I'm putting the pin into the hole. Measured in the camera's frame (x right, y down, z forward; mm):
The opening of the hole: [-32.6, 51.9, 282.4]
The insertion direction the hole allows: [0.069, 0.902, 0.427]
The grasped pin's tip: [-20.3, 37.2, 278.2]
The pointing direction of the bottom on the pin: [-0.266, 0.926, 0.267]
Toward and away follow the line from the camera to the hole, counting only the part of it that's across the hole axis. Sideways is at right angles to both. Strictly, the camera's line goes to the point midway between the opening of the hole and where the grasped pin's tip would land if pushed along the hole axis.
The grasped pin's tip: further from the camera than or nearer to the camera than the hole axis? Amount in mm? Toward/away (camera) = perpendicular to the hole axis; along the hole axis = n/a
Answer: Further, 0.4 mm
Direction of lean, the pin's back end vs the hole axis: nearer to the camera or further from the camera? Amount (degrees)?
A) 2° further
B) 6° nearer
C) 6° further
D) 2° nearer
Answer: C
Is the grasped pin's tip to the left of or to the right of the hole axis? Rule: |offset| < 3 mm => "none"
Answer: Right
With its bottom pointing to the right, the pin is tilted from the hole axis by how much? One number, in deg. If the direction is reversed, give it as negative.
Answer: -21
